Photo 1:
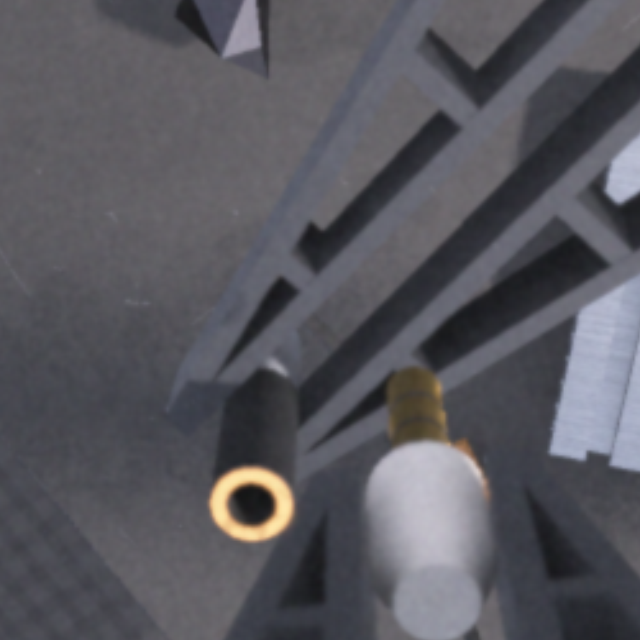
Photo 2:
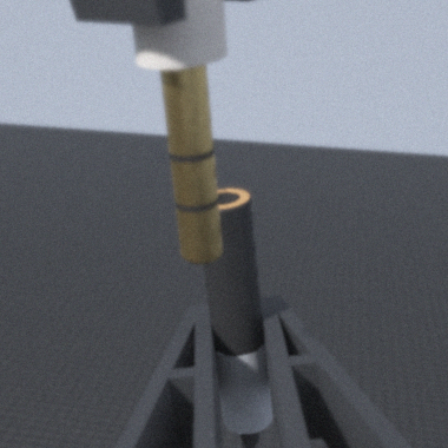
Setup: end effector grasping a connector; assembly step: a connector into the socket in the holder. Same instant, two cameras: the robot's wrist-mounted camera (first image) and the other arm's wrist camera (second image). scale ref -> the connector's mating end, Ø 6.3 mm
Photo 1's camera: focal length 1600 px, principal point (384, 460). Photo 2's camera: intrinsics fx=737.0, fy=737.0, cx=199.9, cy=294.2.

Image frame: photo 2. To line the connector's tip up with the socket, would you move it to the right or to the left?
Right

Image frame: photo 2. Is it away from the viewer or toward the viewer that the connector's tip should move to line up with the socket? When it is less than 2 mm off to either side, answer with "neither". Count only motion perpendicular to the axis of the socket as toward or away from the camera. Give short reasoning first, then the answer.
Photo 2: tip at (202, 258), socket at (222, 198)
Photo 1: tip at (413, 388), socket at (251, 504)
Let g be the gap along the axis, d the offset away from photo 2's camera, and s the offset to the right in photo 2
s ≈ -4.5 mm
In photo 2 it looks -8.6 mm out along the axis: 0.94 g + 0.35 d + 0.01 s = -8.6
In photo 1 it looks 17.8 mm across the axis (right is positive): -0.56 d - 0.83 s = 17.8
Solving: g = 0.3 mm, d = -25.1 mm
=> Away
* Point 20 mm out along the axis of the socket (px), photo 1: (243, 588)
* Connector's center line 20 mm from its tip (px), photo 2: (189, 131)
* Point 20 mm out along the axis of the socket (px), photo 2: (209, 89)
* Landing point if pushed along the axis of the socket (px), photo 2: (202, 259)
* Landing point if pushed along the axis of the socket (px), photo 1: (413, 387)
